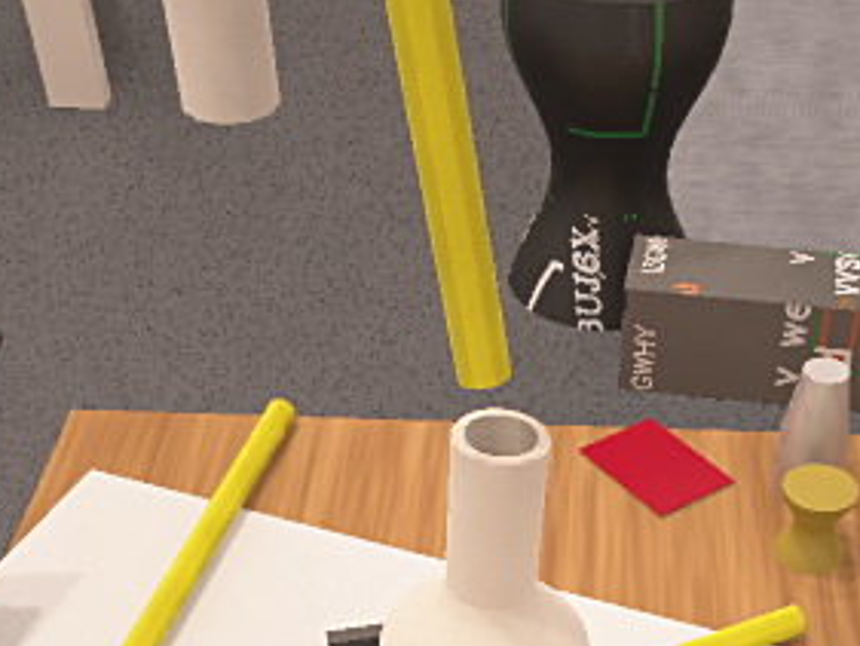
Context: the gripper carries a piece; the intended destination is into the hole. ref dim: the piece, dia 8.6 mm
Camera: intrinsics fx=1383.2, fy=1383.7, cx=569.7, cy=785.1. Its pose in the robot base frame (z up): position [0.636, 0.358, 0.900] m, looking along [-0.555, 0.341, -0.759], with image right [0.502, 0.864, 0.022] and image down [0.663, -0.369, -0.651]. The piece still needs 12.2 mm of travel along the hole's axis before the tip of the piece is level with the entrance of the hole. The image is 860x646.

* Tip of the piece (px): (484, 377)
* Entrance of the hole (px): (501, 435)
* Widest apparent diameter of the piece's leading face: 54 px
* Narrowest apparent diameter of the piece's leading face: 22 px
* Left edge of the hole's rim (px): (463, 432)
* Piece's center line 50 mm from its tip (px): (423, 31)
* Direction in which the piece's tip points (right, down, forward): [0.13, 0.76, 0.64]
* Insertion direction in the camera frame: [-0.10, 0.68, 0.73]
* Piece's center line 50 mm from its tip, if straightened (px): (504, 43)
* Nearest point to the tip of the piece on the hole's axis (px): (505, 369)

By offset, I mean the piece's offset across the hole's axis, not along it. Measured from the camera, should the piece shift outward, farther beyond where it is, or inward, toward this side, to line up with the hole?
Outward

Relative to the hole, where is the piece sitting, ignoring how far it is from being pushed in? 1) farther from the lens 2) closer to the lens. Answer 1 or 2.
2

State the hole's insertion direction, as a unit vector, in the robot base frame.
[0.00, -0.09, -1.00]

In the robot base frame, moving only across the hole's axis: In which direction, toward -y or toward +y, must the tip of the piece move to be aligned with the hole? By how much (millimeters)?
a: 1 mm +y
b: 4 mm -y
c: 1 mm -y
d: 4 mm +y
d

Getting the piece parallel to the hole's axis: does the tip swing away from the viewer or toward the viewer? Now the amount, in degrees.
Away, 6.9°

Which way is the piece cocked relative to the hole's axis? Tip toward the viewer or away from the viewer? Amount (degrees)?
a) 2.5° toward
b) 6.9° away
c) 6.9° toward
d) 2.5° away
c

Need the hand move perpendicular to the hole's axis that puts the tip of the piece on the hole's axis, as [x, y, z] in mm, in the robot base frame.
[-0.8, 4.2, -0.4]

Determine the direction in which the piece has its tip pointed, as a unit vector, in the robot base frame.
[0.21, 0.05, -0.98]

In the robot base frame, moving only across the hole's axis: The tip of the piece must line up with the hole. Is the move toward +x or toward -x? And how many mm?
-x, 1 mm

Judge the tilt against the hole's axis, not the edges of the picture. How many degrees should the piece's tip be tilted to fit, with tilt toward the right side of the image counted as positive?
-13.0°

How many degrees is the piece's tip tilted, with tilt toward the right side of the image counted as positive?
13.0°
